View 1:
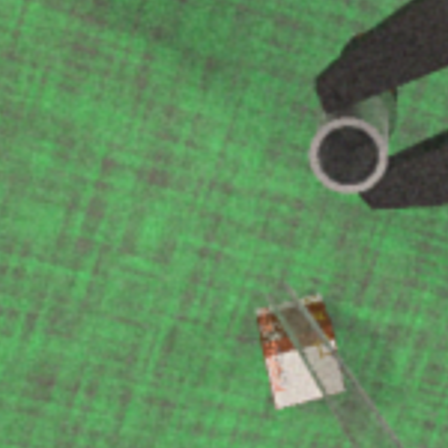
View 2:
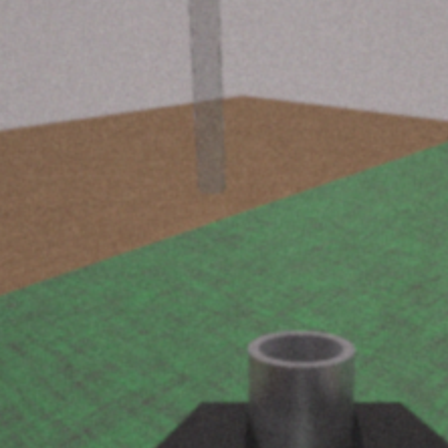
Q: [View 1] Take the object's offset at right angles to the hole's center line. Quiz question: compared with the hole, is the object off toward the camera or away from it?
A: Away from it
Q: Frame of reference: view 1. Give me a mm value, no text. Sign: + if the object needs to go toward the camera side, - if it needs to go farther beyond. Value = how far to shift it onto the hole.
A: 22.6
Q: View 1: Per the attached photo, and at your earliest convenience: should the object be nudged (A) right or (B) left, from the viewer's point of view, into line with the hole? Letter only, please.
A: A
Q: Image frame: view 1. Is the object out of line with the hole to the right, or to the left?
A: left
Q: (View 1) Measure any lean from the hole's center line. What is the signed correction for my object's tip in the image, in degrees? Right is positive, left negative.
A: 15°
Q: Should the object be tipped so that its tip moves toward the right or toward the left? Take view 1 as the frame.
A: Its tip should move toward the right.
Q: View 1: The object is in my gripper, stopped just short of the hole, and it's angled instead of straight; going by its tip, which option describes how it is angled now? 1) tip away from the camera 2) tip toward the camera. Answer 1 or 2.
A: 1
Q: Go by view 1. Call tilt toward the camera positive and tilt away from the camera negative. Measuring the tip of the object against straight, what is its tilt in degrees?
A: -12°
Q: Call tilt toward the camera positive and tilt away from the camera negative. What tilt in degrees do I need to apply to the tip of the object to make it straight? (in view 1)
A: +12°
